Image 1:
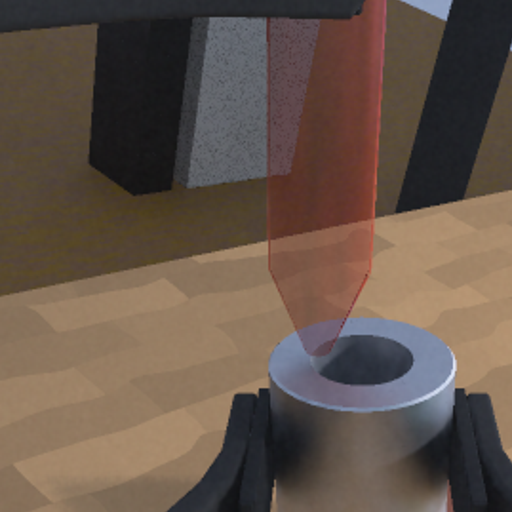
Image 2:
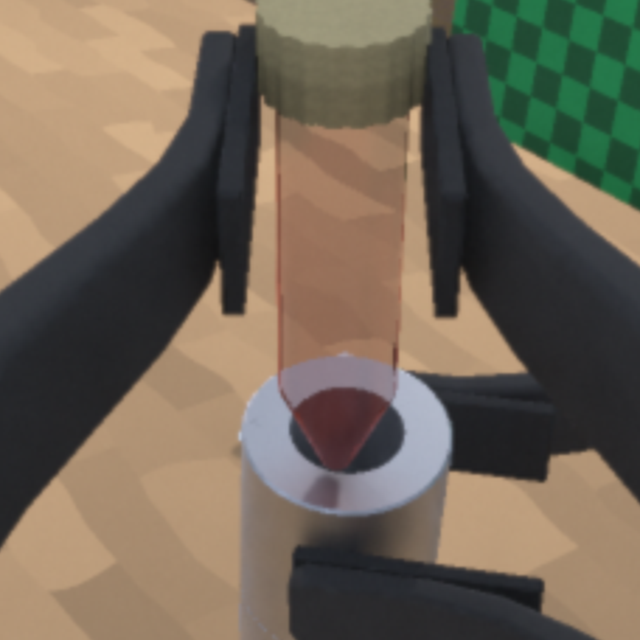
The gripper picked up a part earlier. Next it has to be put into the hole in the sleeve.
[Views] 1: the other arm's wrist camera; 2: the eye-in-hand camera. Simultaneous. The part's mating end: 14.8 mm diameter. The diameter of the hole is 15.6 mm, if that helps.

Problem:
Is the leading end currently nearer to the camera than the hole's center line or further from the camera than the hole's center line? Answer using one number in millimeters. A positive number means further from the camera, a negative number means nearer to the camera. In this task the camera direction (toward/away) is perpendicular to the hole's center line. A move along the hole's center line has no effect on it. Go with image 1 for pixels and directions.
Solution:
1
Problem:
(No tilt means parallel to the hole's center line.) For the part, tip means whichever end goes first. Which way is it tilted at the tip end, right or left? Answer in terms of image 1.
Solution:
left
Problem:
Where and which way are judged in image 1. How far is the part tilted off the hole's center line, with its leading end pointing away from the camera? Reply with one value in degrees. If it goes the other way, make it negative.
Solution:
-2
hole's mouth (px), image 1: (362, 359)
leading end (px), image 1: (317, 350)
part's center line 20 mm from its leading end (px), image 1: (321, 221)
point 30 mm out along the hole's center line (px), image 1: (362, 161)
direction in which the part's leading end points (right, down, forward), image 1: [-0.04, 0.84, 0.54]
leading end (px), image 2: (336, 459)
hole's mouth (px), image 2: (347, 428)
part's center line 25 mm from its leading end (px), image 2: (338, 310)
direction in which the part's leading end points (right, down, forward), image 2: [-0.01, 0.84, 0.54]
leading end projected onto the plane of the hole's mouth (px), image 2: (335, 466)
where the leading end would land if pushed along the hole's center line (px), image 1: (317, 357)
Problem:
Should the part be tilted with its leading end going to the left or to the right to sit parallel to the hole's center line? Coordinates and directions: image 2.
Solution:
left
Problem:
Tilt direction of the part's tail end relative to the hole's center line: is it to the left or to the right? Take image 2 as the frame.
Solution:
left
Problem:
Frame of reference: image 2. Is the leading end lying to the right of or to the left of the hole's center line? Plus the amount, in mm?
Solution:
1 mm left
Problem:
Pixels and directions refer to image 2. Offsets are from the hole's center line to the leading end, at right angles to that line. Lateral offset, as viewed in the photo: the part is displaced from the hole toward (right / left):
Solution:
Left
